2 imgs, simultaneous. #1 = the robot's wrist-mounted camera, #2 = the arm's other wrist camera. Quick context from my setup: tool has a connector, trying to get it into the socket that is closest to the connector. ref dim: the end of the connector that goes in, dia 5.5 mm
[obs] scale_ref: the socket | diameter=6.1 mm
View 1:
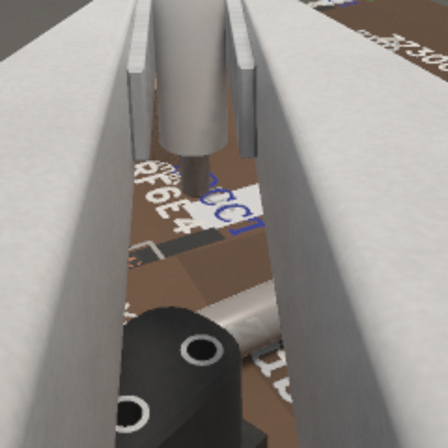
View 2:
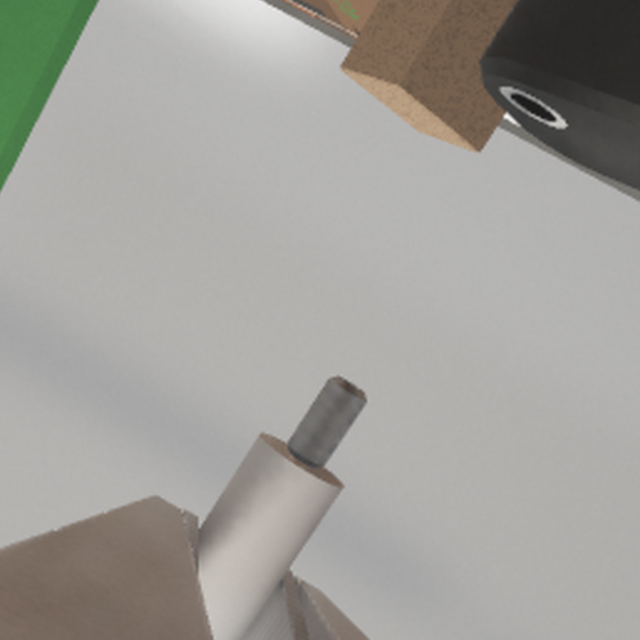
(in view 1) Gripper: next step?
It's lined up and straight, so push it straight in.
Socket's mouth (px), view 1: (201, 349)
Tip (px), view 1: (195, 192)
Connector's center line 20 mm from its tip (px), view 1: (191, 94)
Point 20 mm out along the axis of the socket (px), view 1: (198, 265)
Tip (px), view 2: (351, 384)
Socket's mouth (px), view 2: (533, 107)
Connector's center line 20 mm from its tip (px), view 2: (263, 519)
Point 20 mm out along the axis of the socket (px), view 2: (428, 266)
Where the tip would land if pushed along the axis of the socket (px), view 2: (533, 107)
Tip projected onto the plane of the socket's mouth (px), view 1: (201, 350)
